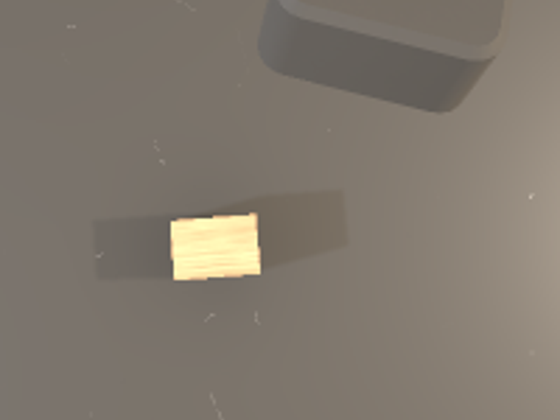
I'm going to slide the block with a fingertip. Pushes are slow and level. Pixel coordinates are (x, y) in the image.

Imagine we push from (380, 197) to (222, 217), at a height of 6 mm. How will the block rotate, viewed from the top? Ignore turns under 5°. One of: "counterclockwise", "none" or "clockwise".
counterclockwise
